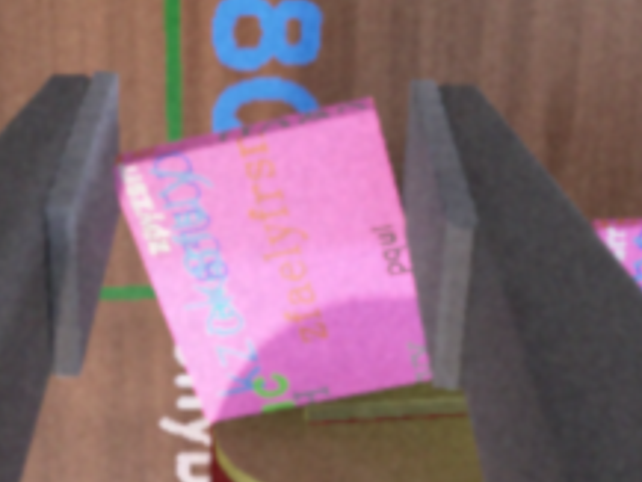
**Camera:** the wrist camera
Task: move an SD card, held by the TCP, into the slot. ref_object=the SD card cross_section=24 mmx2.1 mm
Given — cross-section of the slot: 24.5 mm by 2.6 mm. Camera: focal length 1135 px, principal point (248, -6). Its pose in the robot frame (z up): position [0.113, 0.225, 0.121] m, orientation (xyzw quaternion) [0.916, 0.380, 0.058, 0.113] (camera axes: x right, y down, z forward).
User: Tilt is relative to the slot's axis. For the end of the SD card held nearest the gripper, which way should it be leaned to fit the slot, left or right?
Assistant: right

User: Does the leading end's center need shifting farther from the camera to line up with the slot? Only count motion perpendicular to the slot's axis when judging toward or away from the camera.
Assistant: yes

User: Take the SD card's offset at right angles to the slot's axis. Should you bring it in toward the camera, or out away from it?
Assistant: Out away from it

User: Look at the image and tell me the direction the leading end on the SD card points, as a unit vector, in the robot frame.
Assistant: [0.86, -0.47, -0.19]

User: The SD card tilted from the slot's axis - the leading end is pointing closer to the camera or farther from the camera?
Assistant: farther

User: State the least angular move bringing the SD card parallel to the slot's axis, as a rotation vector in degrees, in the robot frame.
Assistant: [-8, -8, -13]

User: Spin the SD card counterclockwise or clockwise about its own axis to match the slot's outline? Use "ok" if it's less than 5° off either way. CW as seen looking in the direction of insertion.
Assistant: ok

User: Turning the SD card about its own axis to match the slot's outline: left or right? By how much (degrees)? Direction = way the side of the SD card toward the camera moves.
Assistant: 4° right

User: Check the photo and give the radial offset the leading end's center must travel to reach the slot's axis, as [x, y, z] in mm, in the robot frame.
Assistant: [7.0, 7.8, -0.5]
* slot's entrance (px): (429, 408)
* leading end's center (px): (325, 392)
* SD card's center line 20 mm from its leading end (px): (273, 238)
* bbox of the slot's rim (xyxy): [306, 394, 553, 423]
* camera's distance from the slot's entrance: 12.3 cm
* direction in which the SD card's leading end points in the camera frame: [0.26, 0.86, 0.43]
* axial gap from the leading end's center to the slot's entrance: 2.8 mm
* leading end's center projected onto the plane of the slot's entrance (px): (325, 417)
